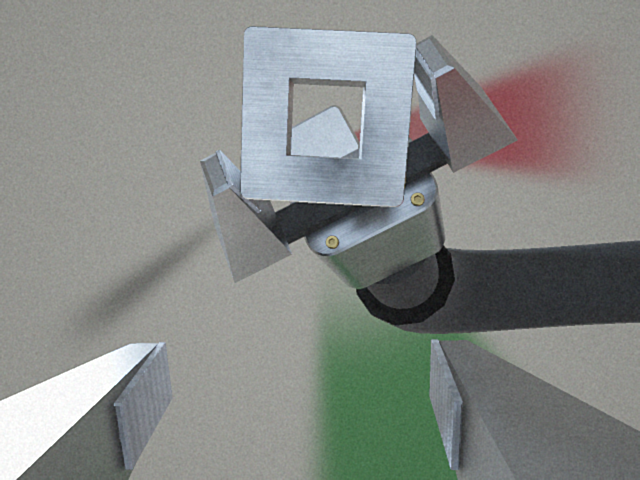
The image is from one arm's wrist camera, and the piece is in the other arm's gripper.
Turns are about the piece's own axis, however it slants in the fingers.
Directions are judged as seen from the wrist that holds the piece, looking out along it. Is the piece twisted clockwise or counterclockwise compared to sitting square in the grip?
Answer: counterclockwise

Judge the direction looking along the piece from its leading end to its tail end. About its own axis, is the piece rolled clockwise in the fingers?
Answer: yes

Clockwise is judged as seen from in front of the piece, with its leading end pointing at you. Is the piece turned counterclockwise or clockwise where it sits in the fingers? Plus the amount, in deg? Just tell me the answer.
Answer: clockwise, 30°
